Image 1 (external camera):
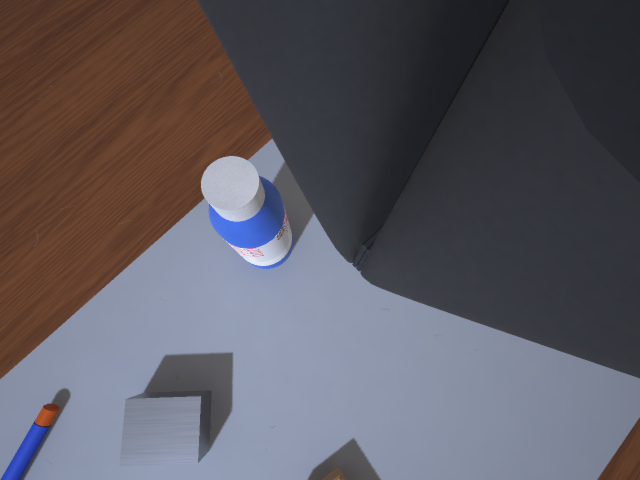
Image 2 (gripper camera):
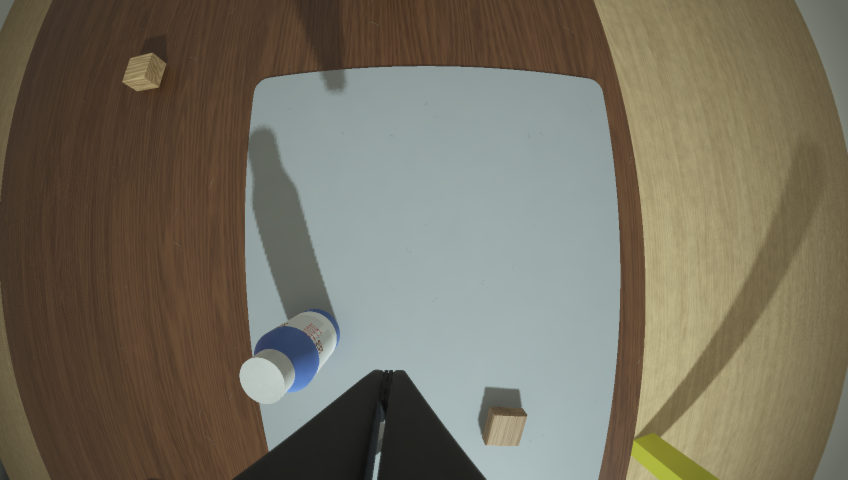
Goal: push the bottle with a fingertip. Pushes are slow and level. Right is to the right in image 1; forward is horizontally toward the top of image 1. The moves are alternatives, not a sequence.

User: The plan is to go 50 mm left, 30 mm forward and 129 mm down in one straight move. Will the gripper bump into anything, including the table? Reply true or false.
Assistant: true

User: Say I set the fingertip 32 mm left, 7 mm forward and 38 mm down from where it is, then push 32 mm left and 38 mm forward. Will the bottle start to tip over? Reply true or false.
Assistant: true

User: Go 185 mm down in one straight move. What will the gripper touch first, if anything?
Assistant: The table
